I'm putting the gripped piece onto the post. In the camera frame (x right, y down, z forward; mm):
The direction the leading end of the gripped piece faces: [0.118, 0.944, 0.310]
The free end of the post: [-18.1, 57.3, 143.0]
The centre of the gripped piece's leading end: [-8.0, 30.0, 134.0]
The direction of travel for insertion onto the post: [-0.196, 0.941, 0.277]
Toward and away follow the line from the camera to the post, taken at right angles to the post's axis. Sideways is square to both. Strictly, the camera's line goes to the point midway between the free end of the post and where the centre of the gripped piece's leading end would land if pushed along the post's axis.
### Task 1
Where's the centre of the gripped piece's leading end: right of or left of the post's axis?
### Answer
Right

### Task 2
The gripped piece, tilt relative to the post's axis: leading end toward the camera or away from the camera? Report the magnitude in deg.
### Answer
Away, 2°

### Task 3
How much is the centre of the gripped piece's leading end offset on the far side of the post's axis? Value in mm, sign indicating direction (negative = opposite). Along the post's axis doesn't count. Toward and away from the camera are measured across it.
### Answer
-0.9

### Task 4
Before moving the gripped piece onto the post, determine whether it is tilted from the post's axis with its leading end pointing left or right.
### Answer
Right
